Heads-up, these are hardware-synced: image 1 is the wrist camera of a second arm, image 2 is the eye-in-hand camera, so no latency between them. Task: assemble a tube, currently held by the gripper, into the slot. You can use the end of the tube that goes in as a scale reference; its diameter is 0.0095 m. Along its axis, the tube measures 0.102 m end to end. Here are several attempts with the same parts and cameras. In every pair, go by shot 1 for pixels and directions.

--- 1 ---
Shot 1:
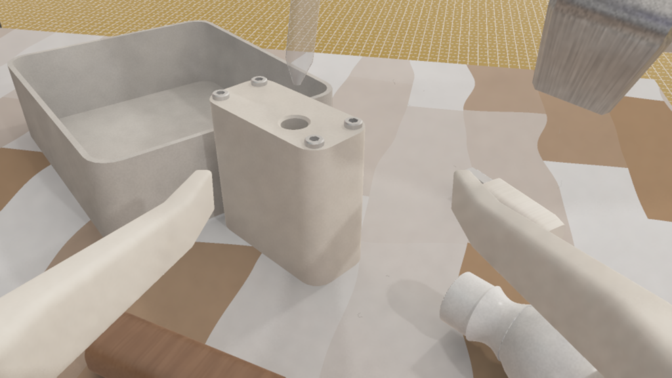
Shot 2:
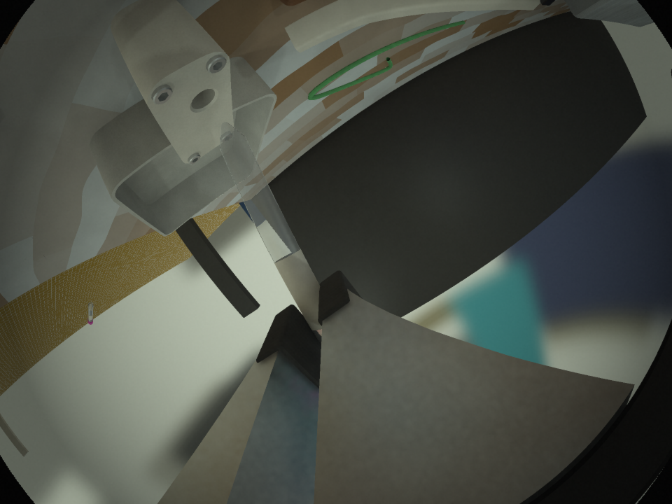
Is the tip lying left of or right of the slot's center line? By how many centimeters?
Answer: 0.1 cm right

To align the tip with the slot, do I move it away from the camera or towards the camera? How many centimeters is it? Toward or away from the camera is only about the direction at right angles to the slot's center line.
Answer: 0.2 cm away

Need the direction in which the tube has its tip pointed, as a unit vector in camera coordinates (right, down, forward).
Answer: [-0.13, 0.89, 0.43]

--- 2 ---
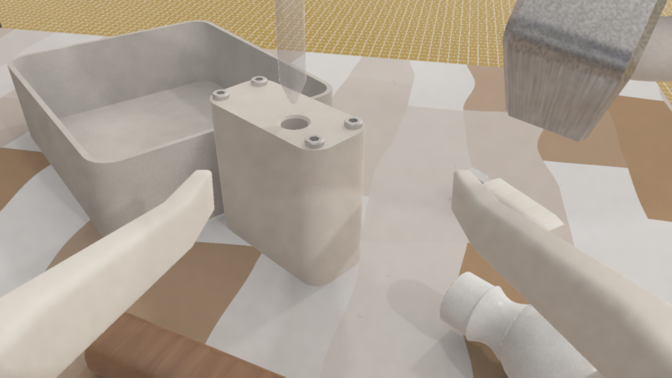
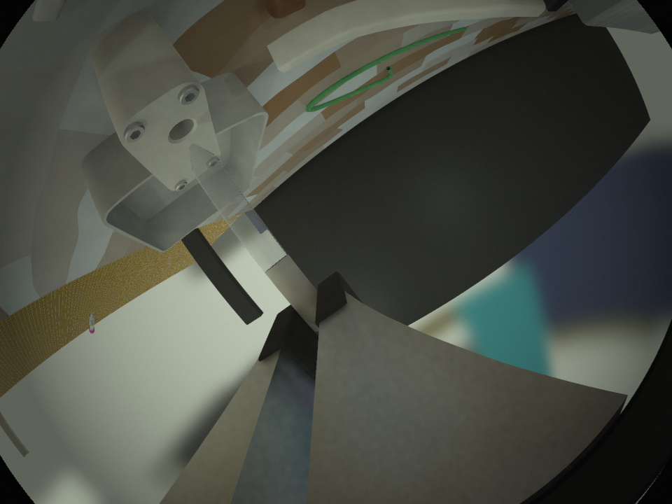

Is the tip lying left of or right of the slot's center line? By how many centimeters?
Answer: 0.0 cm

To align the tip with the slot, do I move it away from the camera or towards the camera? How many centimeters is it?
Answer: 0.0 cm

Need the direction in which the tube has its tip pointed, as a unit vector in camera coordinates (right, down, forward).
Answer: [0.00, 0.83, 0.55]

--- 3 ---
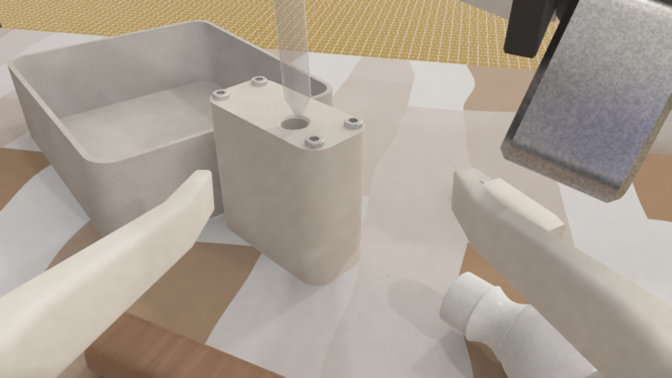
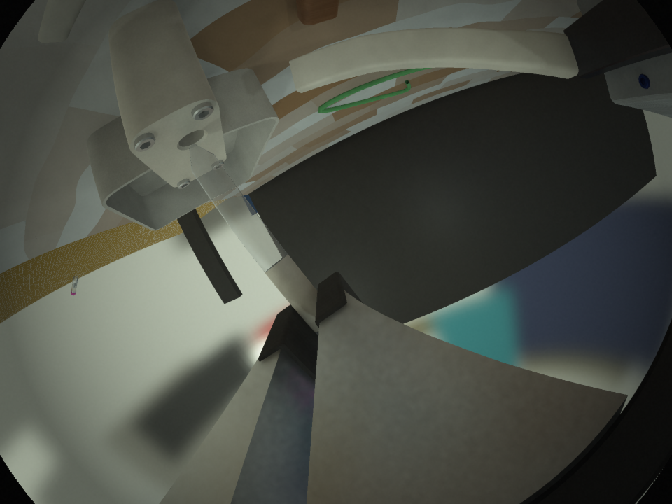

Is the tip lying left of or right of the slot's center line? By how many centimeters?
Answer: 0.2 cm right

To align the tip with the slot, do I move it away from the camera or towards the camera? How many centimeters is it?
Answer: 0.1 cm away

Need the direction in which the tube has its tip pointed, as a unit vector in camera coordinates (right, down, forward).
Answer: [0.03, 0.72, 0.69]

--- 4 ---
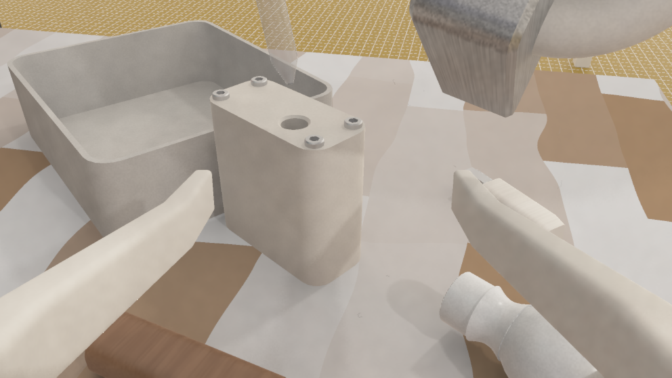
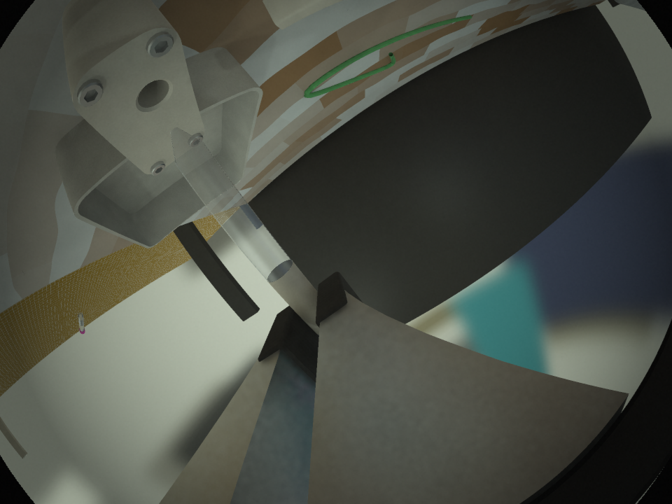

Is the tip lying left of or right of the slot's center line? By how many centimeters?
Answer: 0.1 cm left

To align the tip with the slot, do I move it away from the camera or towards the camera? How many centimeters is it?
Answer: 0.1 cm towards

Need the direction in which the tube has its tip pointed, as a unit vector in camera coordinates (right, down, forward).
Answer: [0.19, 0.89, 0.41]

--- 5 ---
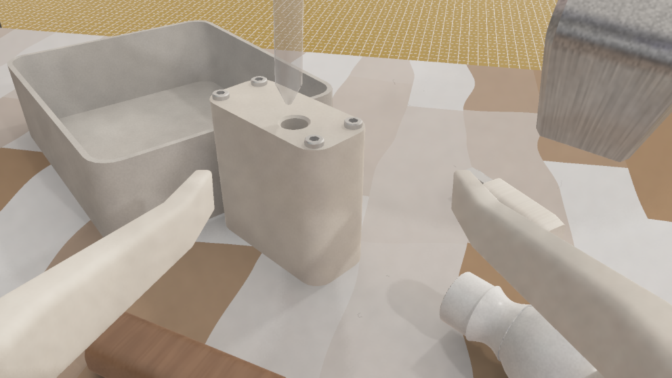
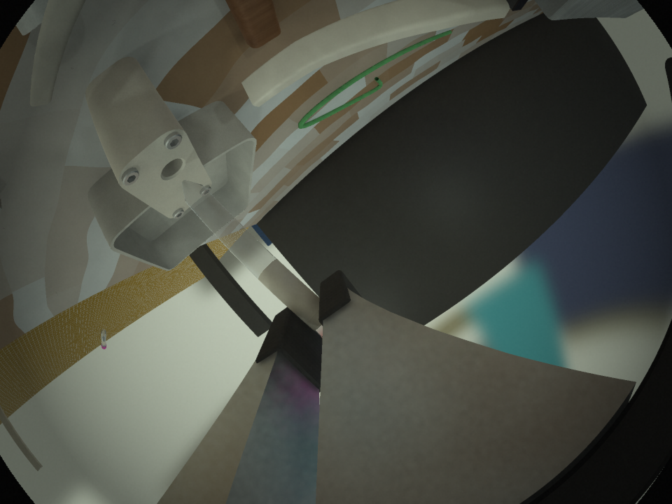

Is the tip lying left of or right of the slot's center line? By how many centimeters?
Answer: 0.2 cm left

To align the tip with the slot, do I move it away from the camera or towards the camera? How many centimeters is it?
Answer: 0.1 cm towards

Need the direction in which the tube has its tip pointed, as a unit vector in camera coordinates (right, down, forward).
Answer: [-0.06, 0.71, 0.70]

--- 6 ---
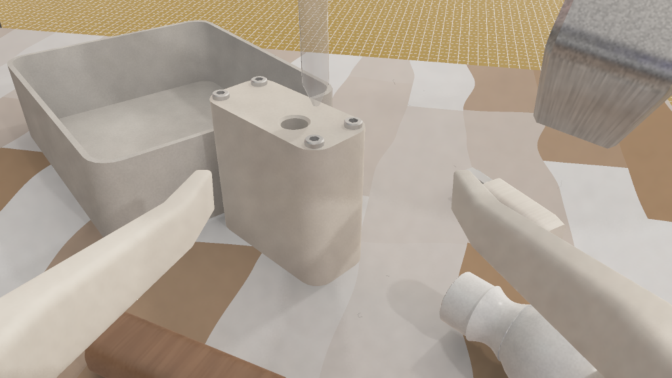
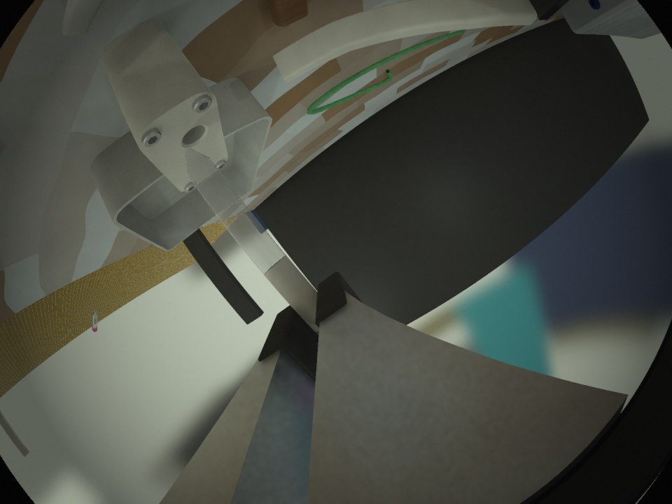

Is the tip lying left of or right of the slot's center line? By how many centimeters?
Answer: 0.8 cm right

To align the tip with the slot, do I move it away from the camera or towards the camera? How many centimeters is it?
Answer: 0.1 cm away

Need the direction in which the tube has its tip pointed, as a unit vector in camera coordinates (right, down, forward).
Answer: [0.01, 0.82, 0.58]
